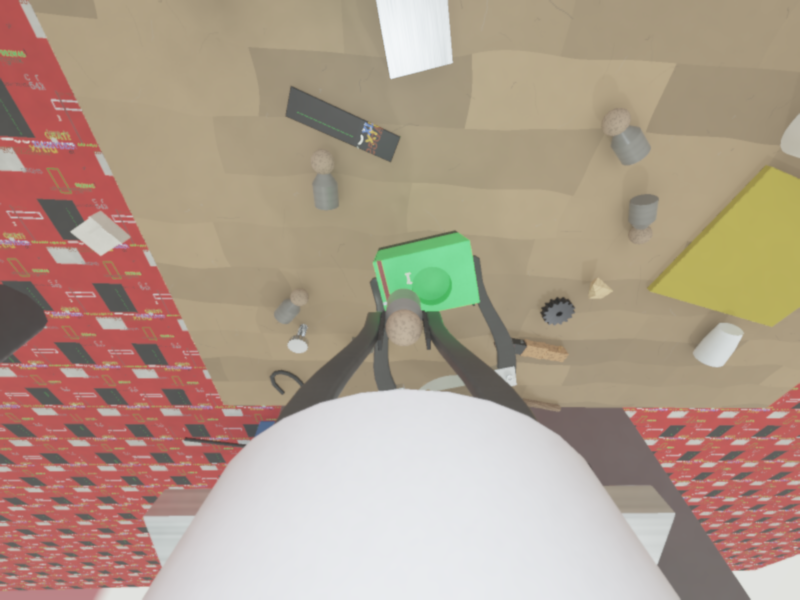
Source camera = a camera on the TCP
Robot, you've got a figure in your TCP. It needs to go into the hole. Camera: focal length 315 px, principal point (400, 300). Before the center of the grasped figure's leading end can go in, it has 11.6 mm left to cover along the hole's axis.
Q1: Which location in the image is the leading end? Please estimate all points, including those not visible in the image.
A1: (403, 304)
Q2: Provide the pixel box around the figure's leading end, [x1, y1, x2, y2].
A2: [387, 289, 419, 318]
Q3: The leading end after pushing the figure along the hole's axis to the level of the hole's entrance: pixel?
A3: (403, 297)
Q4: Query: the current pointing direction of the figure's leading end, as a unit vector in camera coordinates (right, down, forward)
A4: [0.01, -0.32, 0.95]
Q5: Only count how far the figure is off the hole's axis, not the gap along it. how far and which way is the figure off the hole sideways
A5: 17.1 mm left
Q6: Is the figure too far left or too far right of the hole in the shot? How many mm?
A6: Left, 17.1 mm
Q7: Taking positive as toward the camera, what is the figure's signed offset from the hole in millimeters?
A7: -3.9 mm
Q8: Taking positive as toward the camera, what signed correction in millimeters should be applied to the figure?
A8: +3.9 mm
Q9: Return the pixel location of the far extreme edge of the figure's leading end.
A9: (406, 318)
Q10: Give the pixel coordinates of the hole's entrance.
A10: (431, 286)
